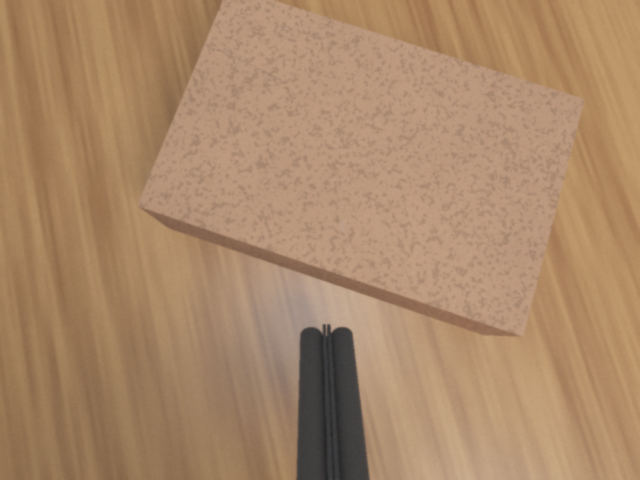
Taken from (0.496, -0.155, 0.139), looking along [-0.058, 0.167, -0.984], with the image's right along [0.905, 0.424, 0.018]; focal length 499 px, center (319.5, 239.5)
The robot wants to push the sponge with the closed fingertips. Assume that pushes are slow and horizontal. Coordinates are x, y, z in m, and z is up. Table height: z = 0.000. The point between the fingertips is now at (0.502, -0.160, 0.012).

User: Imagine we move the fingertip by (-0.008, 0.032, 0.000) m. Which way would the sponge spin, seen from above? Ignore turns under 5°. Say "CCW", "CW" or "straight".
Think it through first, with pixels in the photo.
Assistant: The push goes from (325, 359) to (349, 232).
In the photo, it goes mostly up.
The center of mass is at (361, 168).
The push's line passes through the center of mass.
Pushing up, through the center of mass, slides it with almost no turn.
Answer: straight

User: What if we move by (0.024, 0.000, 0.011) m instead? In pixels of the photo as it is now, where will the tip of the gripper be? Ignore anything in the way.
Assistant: (426, 409)
